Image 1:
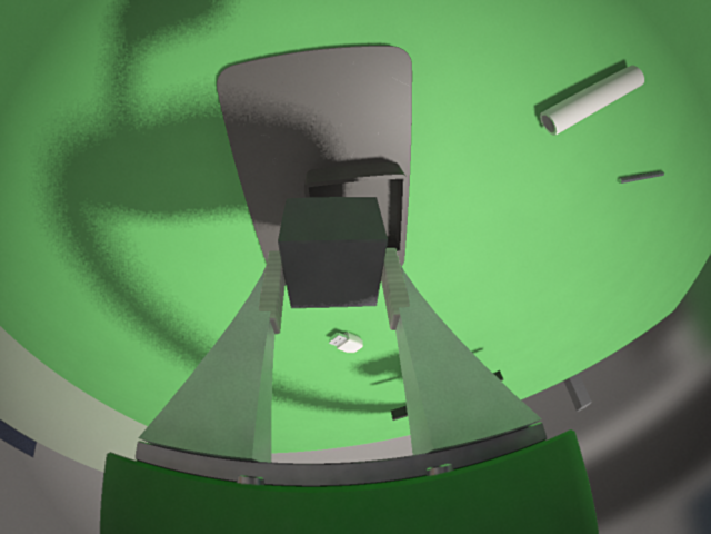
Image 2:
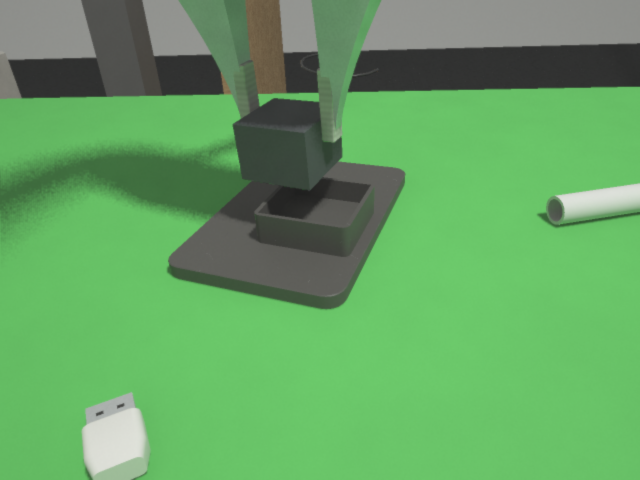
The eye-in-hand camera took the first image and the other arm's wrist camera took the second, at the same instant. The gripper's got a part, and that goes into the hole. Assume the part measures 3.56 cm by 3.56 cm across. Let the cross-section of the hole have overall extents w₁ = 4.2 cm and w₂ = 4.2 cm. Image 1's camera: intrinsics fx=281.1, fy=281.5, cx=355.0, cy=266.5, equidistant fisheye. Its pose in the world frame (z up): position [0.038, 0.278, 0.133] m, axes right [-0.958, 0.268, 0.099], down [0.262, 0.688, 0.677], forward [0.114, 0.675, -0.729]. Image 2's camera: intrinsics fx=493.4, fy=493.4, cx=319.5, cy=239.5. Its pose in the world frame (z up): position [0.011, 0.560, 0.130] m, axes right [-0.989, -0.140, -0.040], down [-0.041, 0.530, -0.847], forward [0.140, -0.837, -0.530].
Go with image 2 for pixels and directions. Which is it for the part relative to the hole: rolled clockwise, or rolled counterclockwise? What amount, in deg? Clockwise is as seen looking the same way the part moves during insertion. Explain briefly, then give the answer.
Across its leading end, its midline runs from (263, 164) to (326, 173)
Matched to the hole, that would run from (261, 165) to (327, 172)
So it's rolled about 6° clockwise
So: clockwise, 6°
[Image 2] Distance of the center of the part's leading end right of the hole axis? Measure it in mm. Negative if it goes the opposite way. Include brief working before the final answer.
Leading end at (293, 168), hole at (316, 198)
Gap along the axis ≈ 11.8 mm
Pushed straight in, it lands at (295, 191)
Its miss has a component of 20.8 px left
Scale that way ≈ 2.07 px/mm
Offset = 20.8 / 2.07 = 10.0 mm
So: -10.0
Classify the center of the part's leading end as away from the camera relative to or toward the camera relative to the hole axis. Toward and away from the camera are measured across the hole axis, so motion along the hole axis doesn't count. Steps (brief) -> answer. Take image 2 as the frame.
Image 2: leading end at (293, 168), hole at (316, 198)
Image 1: leading end at (331, 231), hole at (358, 221)
Let g be the gap along the axis, d the offset away from image 2's camera, and s the offset to the right in image 2
s ≈ -10.1 mm
In image 2 it looks 14.5 mm out along the axis: 0.89 g + 0.46 d + 0.01 s = 14.5
In image 1 it looks 2.0 mm out along the axis: 0.56 g - 0.79 d - 0.24 s = 2.0
Solving: g = 11.8 mm, d = 8.9 mm
So: away
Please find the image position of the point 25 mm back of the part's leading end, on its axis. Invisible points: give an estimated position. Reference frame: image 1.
(333, 274)
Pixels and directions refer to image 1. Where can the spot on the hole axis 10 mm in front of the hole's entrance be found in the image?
(361, 234)
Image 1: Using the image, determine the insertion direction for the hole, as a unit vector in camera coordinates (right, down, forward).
[-0.10, -0.68, 0.73]
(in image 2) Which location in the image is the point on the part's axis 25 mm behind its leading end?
(288, 118)
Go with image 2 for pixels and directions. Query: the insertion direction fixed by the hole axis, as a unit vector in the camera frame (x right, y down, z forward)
[0.04, 0.85, 0.53]
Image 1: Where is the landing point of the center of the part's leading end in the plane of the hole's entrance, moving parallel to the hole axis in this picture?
(331, 217)
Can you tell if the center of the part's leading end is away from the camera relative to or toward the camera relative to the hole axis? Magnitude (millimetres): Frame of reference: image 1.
toward, 4.5 mm
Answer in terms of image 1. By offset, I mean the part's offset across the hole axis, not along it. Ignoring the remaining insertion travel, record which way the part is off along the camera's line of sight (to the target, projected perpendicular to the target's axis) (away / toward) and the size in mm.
Toward, 4.5 mm
